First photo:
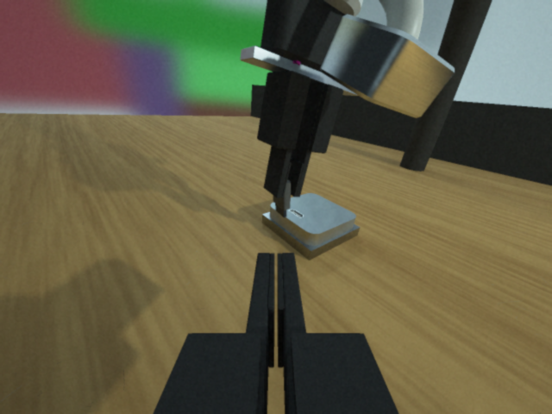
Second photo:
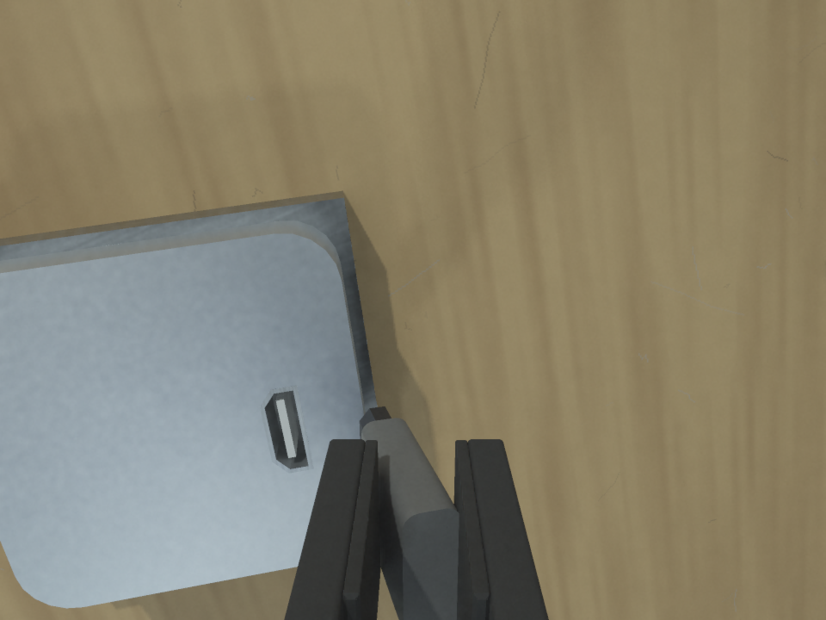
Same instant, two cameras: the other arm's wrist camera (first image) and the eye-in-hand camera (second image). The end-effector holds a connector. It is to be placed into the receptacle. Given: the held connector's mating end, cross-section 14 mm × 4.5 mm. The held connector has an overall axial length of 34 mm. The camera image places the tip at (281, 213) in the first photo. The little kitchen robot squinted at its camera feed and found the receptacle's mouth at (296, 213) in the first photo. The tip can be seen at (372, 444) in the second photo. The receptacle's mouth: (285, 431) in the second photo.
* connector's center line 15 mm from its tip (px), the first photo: (281, 198)
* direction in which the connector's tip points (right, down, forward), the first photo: [0.03, 0.84, 0.54]
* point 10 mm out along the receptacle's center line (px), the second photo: (281, 463)
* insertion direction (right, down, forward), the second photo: [-0.13, -0.31, 0.94]
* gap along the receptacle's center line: 0.14 cm
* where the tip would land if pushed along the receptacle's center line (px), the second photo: (372, 439)
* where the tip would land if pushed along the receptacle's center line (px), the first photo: (281, 214)
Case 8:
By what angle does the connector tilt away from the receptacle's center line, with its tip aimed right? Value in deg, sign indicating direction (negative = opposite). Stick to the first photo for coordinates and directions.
7
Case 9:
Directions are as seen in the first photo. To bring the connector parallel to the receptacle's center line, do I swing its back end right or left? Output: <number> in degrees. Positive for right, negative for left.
7
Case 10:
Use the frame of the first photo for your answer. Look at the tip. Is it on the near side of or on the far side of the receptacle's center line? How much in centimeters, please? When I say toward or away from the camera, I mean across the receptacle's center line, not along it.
near side, 0.70 cm
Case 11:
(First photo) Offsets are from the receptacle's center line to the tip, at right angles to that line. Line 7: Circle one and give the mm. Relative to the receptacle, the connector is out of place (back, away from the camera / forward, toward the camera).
Forward, toward the camera, 7.0 mm
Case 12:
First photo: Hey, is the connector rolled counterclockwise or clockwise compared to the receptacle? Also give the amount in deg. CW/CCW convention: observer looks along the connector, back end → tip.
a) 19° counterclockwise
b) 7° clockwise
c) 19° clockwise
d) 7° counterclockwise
b
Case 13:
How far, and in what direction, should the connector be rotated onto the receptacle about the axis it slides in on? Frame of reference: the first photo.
7 degrees counterclockwise
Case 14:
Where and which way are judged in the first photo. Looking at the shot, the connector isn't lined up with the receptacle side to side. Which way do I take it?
Right
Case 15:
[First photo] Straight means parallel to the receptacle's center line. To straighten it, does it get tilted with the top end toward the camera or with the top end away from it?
Top away
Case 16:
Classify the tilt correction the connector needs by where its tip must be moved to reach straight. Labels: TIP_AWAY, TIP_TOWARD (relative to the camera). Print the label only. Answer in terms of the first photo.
TIP_TOWARD
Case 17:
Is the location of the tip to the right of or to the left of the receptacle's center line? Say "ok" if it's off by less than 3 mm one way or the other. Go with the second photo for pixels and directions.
right
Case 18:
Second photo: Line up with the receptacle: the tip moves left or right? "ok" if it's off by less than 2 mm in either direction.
left
